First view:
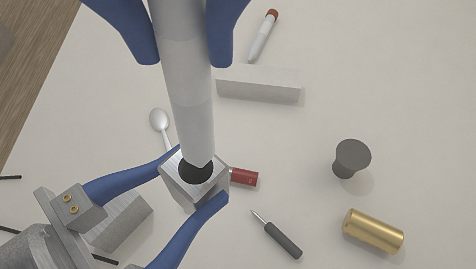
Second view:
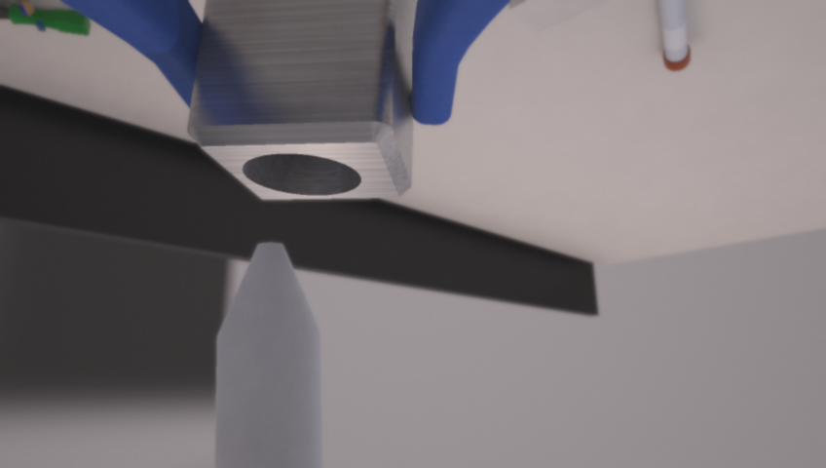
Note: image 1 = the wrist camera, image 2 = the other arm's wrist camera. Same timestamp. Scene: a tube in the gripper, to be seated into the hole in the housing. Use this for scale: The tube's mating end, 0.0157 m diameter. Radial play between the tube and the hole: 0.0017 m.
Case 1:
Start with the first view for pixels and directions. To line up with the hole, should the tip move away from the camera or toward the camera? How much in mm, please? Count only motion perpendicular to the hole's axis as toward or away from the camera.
Away, 3.7 mm

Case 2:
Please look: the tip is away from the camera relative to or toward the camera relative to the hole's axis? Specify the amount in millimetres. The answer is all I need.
Toward, 3.7 mm
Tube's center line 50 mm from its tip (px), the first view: [191, 101]
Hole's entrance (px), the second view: [302, 176]
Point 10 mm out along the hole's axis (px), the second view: [298, 235]
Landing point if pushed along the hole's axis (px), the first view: [202, 172]
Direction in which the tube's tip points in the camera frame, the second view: [-0.05, -0.98, 0.18]
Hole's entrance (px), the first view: [195, 167]
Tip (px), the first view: [200, 164]

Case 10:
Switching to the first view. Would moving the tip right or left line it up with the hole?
Left
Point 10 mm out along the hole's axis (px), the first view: [193, 160]
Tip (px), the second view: [270, 244]

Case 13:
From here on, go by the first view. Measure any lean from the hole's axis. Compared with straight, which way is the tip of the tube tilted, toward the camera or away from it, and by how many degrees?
Toward the camera, 6°
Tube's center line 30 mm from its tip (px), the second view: [270, 440]
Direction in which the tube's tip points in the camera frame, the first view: [-0.03, 0.56, 0.83]
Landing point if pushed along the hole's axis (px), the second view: [276, 177]

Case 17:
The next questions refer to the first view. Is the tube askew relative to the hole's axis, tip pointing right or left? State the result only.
Left
